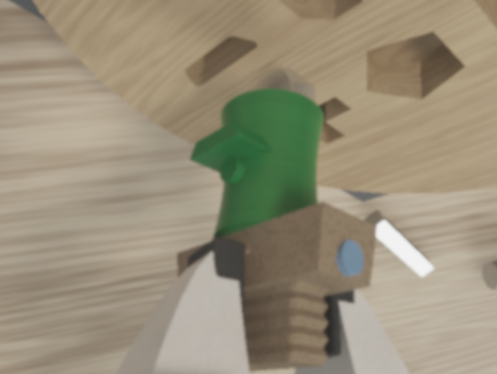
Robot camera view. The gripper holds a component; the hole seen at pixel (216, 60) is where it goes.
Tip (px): [273, 76]
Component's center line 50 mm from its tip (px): [268, 252]
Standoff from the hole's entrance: 5.6 mm
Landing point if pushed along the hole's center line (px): [274, 59]
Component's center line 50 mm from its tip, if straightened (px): [261, 250]

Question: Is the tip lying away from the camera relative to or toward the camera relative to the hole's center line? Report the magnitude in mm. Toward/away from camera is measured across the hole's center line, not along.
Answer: Toward, 3.6 mm

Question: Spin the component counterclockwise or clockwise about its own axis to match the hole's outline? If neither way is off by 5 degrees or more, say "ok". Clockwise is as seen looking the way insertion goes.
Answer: ok

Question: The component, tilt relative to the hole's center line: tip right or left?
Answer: Left

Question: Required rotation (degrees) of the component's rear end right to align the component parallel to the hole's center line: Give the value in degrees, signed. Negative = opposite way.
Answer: -2

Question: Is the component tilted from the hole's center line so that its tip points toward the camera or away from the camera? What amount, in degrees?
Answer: Toward, 1 degree
